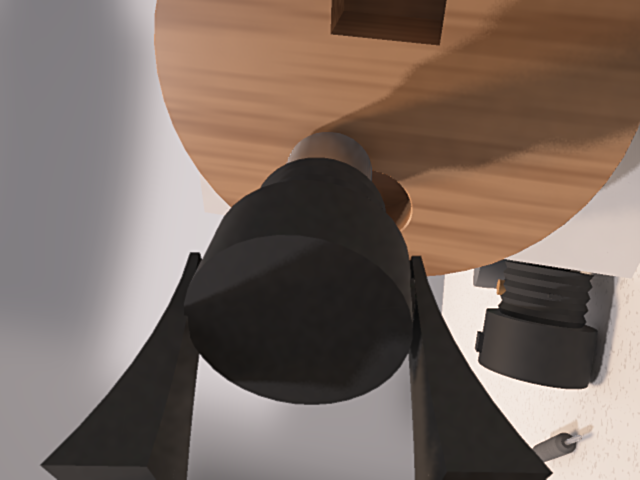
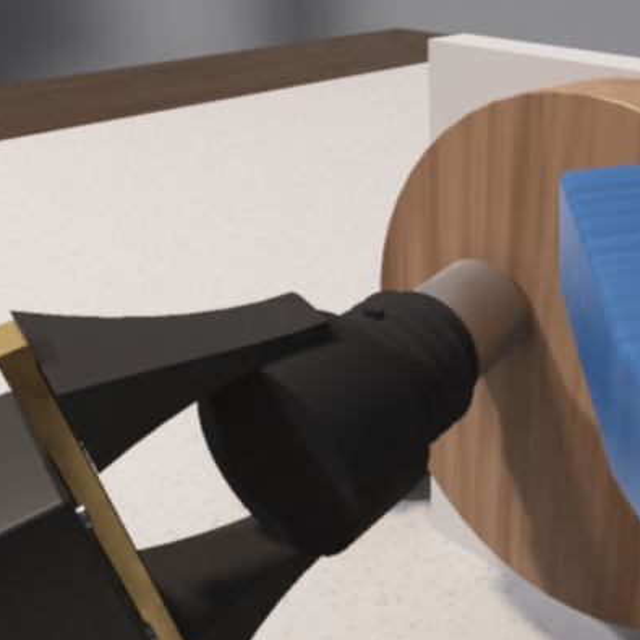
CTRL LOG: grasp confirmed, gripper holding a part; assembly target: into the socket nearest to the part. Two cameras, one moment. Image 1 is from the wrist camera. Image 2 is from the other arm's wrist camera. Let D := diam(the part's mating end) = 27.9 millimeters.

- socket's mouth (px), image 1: [369, 206]
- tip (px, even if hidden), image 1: [329, 170]
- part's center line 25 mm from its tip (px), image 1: [321, 207]
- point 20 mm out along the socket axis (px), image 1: [359, 243]
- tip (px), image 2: [484, 306]
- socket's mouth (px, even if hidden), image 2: [452, 333]
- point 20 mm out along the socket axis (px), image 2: [401, 356]
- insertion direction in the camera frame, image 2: [0.71, -0.36, 0.61]
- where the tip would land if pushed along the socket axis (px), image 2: [491, 303]
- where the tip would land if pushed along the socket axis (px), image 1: [331, 166]

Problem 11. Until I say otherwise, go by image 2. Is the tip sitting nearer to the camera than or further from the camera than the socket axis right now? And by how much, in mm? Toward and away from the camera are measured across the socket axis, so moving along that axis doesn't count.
nearer, 19.5 mm

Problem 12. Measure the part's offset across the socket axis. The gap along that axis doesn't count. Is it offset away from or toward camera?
Toward

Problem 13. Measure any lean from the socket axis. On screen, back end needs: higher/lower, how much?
Higher, 10°

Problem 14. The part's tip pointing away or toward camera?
away

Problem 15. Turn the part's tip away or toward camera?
toward
